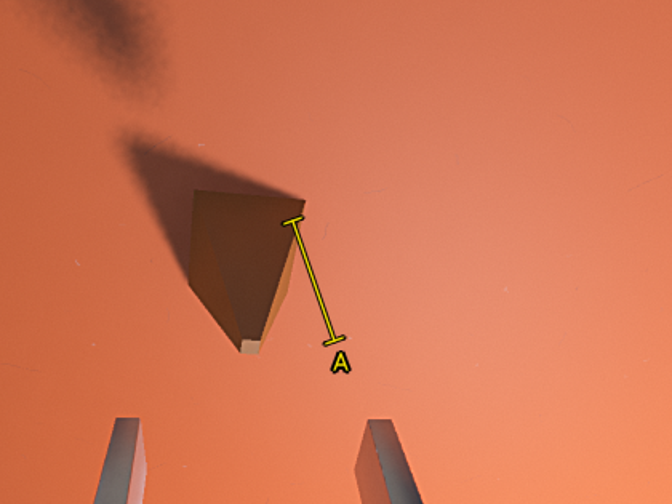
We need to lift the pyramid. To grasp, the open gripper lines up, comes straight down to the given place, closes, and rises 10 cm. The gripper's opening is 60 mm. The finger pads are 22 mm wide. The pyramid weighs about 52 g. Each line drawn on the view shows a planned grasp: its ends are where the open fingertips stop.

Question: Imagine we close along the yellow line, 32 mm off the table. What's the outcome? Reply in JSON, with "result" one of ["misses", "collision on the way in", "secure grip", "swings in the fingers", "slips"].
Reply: {"result": "slips"}
